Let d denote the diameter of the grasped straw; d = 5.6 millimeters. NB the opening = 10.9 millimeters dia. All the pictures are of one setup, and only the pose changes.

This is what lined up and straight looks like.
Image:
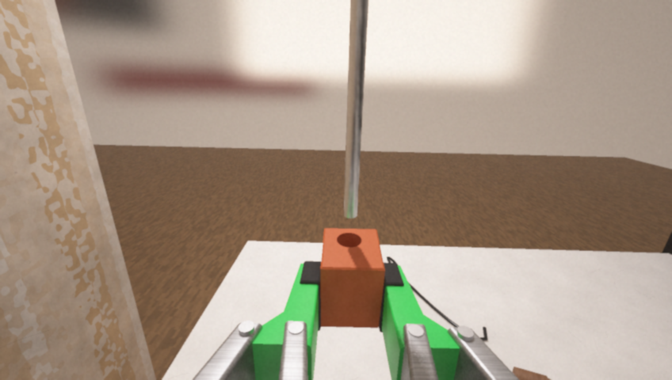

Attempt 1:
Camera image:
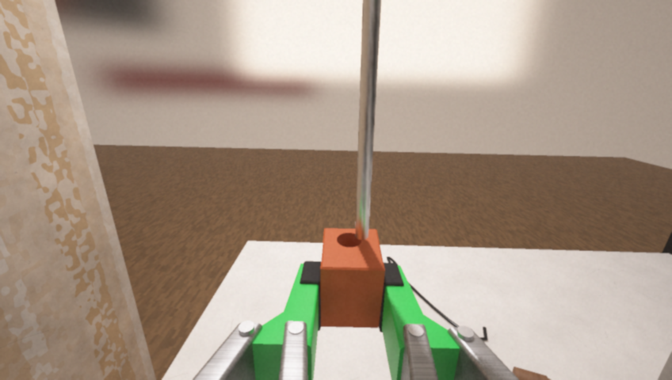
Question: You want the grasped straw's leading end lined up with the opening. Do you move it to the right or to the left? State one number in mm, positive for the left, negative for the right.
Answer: +5.3

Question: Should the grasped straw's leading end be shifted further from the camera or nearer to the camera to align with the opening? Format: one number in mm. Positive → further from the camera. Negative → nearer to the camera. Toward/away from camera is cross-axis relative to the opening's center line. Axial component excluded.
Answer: +0.2

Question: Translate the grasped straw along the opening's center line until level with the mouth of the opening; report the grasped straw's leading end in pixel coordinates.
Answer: [361, 240]

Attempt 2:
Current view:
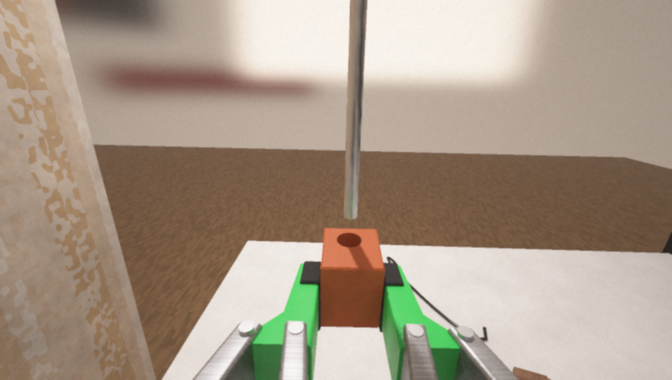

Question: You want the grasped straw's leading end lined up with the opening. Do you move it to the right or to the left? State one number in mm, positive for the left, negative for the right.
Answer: 0.0

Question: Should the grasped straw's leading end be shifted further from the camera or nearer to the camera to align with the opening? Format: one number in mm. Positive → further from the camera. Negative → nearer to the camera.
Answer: -1.7

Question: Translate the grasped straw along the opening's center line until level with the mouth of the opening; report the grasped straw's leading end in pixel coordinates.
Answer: [349, 237]

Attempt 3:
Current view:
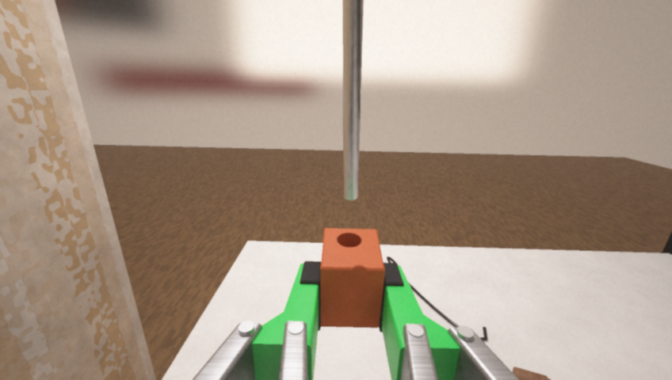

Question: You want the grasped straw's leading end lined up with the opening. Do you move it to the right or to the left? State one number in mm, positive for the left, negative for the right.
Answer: -0.2

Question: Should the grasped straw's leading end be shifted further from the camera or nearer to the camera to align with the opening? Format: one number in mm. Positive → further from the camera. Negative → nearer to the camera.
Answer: +5.2

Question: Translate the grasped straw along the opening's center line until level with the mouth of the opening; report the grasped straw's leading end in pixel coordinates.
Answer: [348, 247]

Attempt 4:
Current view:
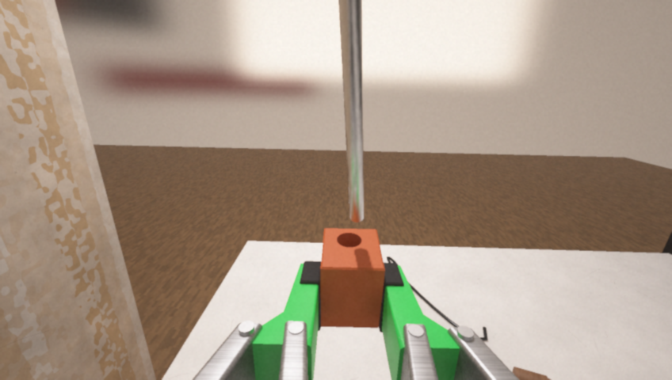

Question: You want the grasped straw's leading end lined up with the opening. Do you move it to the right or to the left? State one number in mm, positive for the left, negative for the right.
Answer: +2.8

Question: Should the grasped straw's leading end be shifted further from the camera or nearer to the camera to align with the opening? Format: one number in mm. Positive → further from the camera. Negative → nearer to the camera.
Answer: +1.0

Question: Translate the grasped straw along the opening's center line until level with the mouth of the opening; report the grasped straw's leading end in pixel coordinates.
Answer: [355, 241]
